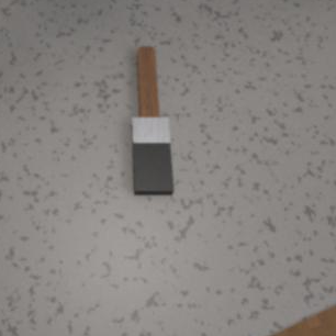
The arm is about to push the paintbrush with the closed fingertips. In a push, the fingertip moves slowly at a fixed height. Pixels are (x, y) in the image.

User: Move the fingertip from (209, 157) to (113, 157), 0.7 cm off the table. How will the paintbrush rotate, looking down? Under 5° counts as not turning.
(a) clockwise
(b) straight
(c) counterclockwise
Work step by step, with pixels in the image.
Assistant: In the image, it goes mostly left.
The center of mass is at (149, 123).
The push's line passes below the center of mass.
Pushing left, below the center of mass, turns it clockwise.
Answer: a
